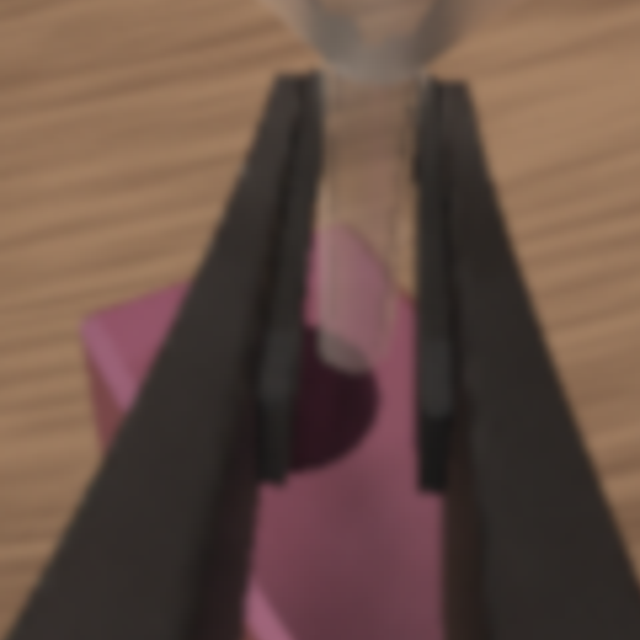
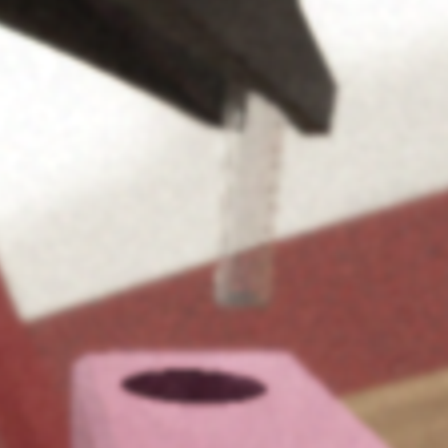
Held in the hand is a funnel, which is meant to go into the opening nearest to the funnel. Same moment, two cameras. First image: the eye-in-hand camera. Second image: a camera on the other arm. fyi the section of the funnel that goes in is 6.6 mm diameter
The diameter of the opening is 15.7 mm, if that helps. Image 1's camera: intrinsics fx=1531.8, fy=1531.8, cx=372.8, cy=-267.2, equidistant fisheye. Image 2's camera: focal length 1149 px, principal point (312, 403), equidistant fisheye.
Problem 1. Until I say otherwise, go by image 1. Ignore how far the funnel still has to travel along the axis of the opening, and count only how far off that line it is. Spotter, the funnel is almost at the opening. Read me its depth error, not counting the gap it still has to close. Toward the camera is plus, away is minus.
+2 mm
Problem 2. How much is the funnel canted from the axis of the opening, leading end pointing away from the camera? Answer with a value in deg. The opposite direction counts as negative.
0
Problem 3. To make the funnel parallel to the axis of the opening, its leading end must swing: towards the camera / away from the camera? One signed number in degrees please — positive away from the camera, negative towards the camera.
0
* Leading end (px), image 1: (354, 343)
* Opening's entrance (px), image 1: (282, 395)
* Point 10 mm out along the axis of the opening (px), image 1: (282, 318)
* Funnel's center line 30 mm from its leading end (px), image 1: (377, 43)
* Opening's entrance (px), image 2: (193, 385)
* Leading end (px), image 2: (241, 302)
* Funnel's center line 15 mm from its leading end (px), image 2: (252, 150)
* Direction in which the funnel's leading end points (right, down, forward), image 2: [-0.08, 0.96, 0.26]
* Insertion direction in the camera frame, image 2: [-0.06, 0.96, 0.26]
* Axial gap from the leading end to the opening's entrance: 10 mm
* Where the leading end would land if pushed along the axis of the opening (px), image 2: (237, 396)
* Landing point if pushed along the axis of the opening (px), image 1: (350, 415)
